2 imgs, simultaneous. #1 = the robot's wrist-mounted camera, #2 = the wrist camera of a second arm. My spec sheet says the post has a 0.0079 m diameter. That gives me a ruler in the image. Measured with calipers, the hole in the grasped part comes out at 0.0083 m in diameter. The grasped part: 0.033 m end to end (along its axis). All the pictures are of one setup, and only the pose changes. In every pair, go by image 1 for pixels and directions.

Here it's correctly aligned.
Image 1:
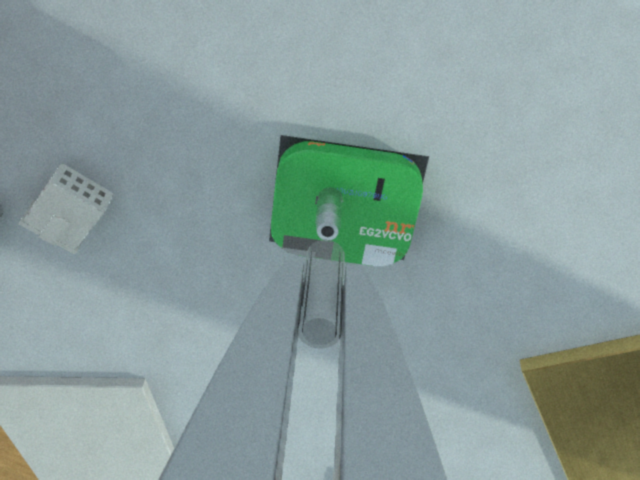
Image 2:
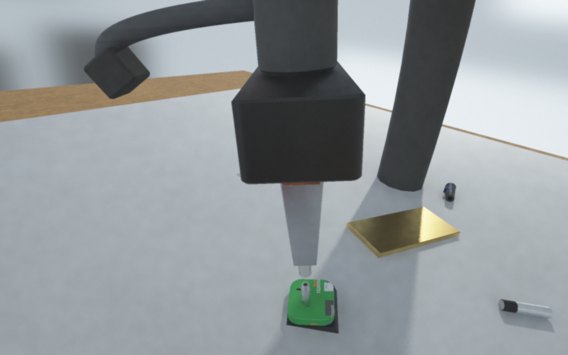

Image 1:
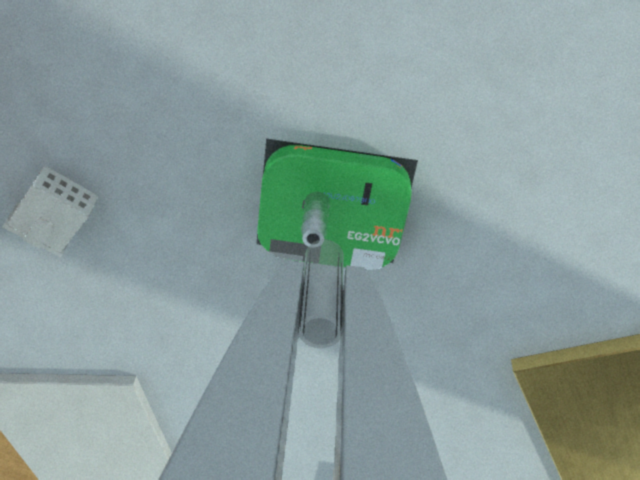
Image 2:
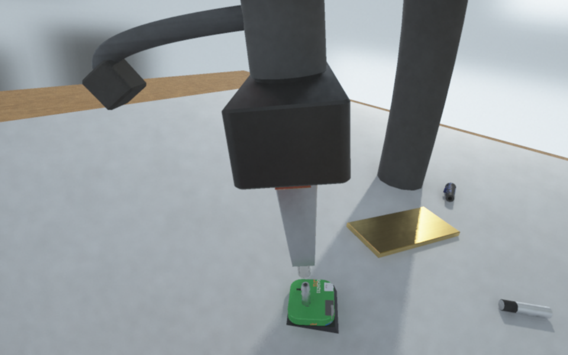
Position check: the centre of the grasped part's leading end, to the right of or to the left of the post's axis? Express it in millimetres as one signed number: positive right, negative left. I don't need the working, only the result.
3.6
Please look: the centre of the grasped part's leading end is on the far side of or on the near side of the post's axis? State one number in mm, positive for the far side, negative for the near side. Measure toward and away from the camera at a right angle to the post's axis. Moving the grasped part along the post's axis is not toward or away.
-0.7
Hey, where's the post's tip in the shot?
[313, 238]
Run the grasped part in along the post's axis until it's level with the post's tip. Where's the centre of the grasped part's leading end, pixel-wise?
[325, 238]
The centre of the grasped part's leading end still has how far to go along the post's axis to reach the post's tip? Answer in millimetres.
8.4 mm
